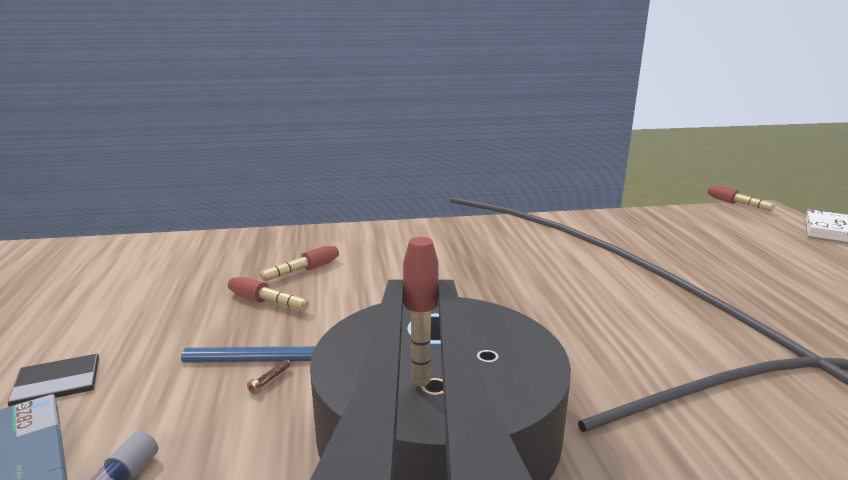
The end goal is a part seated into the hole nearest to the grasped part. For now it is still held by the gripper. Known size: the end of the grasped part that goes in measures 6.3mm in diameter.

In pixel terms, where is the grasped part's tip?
(420, 382)
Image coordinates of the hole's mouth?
(434, 386)
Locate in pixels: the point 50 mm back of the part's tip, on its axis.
(420, 245)
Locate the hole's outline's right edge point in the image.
(445, 386)
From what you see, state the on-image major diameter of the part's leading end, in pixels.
13 px
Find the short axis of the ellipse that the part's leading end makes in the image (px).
8 px
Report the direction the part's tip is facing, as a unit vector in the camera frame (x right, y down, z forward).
[0.00, 0.92, 0.40]
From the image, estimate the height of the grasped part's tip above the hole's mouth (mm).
1.5 mm
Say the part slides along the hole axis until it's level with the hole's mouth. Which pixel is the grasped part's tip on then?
(420, 386)
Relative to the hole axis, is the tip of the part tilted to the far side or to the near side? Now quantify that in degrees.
0°
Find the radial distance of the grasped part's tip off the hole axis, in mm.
4.7 mm
